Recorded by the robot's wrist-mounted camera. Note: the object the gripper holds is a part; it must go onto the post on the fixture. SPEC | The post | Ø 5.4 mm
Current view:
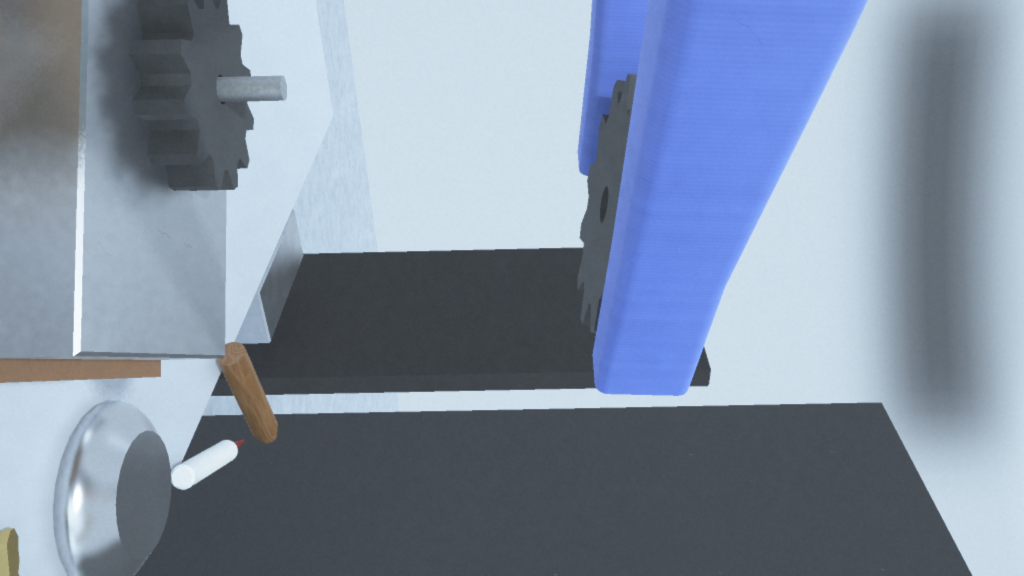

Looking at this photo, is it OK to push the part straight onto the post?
Not yet. Tilt the part's rear end 9° up in the image and 5° closer to the camera, pivoting on its leading end. Shift the part 23.7 mm up in the image and 43.6 mm farther from the camera. Then slide it straight on.
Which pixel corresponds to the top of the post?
(283, 88)
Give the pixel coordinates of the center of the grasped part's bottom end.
(604, 204)
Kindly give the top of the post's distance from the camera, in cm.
20.0 cm
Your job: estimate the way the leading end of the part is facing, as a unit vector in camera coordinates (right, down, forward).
[-0.99, -0.12, -0.09]
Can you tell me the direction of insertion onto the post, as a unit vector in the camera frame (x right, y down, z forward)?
[-1.00, 0.02, 0.02]
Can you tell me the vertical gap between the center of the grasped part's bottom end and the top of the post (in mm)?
65.9 mm
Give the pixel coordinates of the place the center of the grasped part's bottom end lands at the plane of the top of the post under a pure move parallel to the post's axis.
(224, 213)
